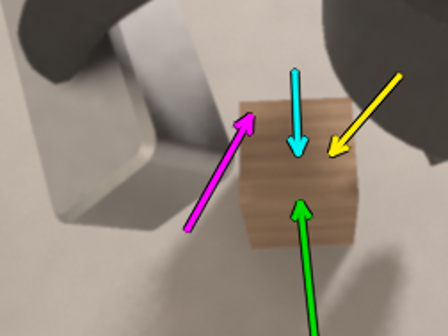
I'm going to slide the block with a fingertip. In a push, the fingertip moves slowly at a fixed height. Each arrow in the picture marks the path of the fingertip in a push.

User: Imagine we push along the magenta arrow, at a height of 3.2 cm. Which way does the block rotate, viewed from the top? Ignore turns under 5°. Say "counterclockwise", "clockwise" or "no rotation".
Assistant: clockwise
